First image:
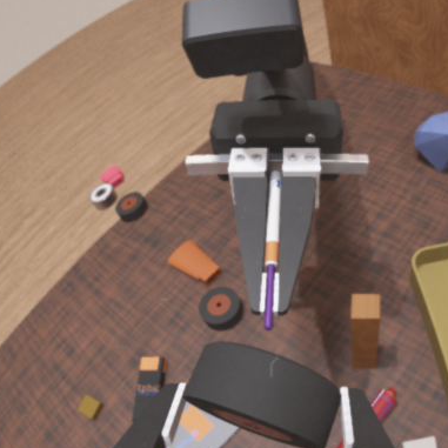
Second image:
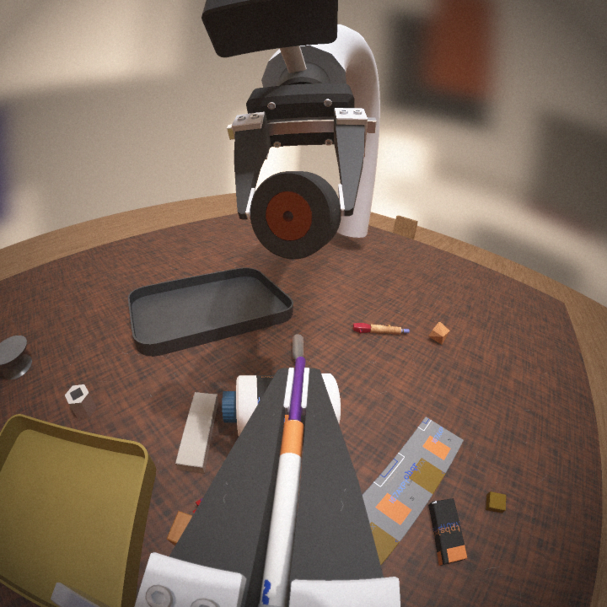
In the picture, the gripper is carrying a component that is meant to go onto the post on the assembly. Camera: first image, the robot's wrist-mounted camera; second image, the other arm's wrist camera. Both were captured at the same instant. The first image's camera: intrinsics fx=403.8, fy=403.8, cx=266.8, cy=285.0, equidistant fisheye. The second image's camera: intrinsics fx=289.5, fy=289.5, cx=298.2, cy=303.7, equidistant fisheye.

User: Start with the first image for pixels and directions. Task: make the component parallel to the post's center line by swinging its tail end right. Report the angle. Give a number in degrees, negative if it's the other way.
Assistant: 18
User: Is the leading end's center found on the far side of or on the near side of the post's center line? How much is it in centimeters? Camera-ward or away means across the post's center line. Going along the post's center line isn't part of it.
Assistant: Near side, 4.35 cm
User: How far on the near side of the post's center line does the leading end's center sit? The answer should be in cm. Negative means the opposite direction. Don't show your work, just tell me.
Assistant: 4.35
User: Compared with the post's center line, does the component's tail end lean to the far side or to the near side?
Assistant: Far side
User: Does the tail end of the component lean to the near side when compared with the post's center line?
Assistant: No
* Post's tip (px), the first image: (268, 329)
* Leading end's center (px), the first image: (272, 373)
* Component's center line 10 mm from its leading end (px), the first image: (257, 411)
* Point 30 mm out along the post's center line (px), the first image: (264, 407)
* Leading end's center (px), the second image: (287, 216)
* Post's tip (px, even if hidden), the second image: (300, 359)
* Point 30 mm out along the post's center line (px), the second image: (305, 315)
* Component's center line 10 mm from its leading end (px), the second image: (297, 213)
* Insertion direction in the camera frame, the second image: [-0.07, 0.49, -0.87]
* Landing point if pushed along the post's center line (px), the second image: (275, 239)
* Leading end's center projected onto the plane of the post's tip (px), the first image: (277, 263)
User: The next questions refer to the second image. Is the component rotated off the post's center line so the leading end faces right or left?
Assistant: Left
